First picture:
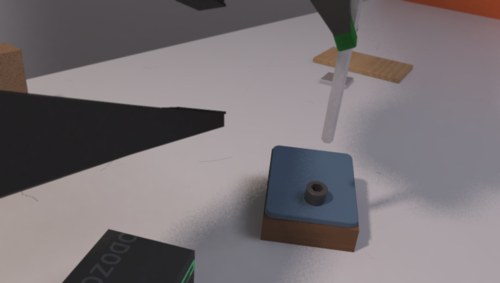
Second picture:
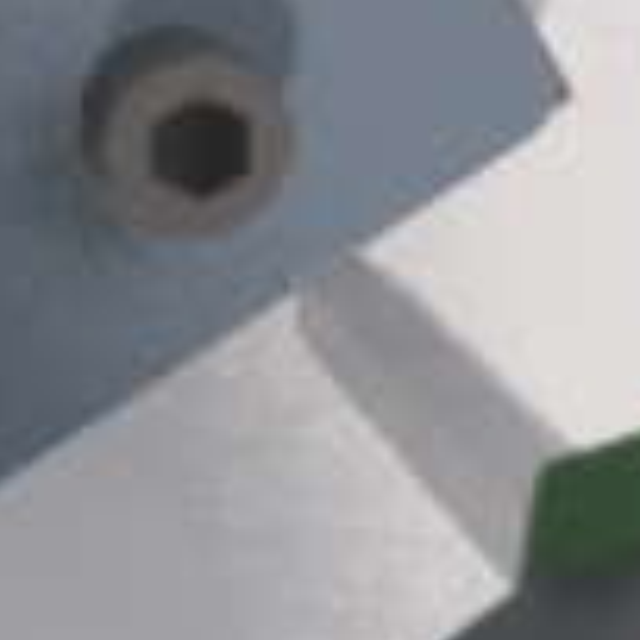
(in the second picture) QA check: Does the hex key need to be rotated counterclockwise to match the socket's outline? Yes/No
Yes
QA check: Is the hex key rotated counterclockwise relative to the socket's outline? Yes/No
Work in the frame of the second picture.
No
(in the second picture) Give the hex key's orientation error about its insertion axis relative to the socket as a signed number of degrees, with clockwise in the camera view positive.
5.9°
